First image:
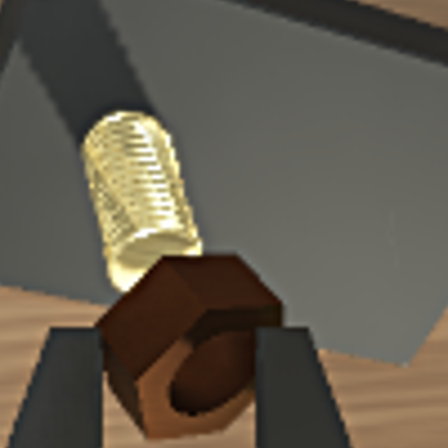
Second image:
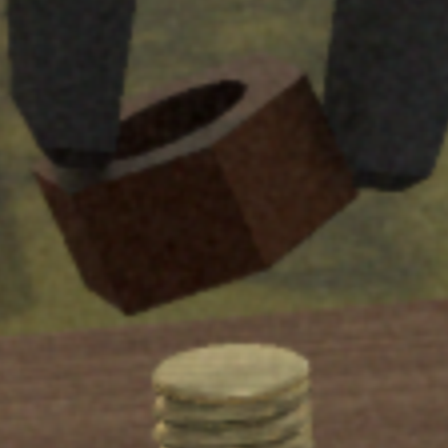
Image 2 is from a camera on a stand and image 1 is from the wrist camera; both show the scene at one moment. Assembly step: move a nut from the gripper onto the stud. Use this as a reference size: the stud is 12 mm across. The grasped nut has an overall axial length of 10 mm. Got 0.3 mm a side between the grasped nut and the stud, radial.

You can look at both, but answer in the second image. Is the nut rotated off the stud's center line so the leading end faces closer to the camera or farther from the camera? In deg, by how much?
1 degree farther
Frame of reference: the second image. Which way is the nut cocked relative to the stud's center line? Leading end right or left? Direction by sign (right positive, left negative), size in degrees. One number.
20
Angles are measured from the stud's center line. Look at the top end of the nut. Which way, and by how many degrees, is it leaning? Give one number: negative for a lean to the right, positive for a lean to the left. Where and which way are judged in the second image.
+20°
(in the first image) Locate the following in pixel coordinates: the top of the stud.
x=156, y=265
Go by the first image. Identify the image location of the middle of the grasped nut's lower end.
x=170, y=318
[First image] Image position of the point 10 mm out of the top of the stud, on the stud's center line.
x=171, y=320
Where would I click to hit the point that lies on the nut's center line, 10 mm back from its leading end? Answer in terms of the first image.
x=214, y=372
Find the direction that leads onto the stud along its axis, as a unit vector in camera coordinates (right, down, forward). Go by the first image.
[-0.18, -0.62, 0.76]
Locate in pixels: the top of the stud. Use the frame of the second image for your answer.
x=230, y=367
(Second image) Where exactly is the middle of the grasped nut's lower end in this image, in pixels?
x=223, y=243
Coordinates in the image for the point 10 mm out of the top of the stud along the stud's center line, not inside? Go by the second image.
x=223, y=236
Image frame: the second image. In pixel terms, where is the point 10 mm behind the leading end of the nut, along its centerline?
x=168, y=123
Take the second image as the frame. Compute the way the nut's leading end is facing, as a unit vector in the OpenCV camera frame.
[0.38, 0.89, 0.25]
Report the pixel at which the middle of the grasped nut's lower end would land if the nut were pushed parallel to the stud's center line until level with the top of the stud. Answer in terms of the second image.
x=229, y=366
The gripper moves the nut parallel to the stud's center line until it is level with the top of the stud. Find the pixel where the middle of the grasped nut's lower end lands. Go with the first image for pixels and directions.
x=156, y=266
